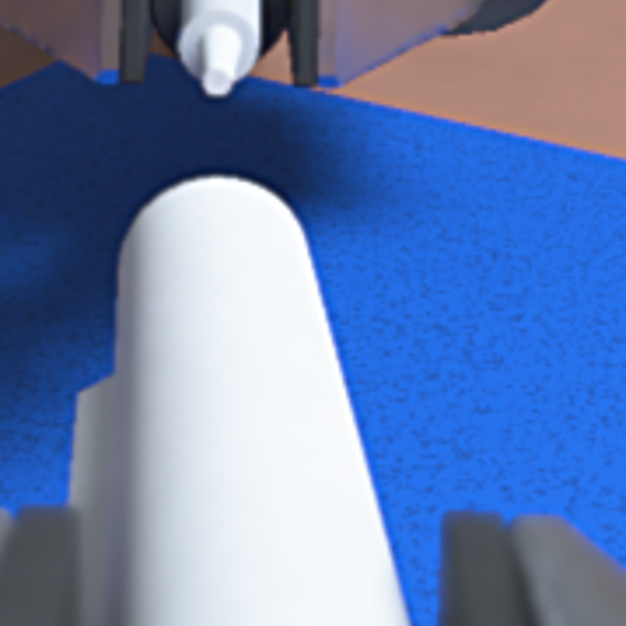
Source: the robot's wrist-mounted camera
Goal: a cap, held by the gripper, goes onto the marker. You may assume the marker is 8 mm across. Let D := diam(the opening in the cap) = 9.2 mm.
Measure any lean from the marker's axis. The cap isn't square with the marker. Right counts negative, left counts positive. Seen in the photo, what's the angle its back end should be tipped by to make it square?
4°
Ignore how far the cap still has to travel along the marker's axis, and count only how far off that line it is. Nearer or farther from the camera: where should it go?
nearer
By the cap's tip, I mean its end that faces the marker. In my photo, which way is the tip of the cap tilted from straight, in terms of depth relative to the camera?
Away from the camera
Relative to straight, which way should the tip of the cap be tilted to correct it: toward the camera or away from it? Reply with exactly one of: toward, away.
toward
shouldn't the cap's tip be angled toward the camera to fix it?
yes
